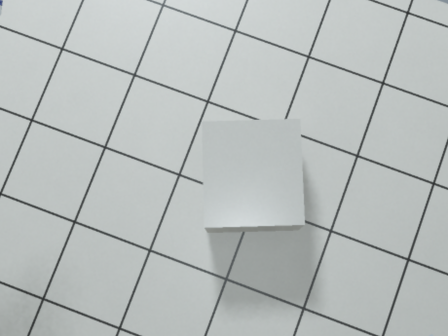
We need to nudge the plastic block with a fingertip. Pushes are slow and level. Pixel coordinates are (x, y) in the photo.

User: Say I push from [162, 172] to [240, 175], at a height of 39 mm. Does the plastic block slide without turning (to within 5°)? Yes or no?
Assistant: Yes
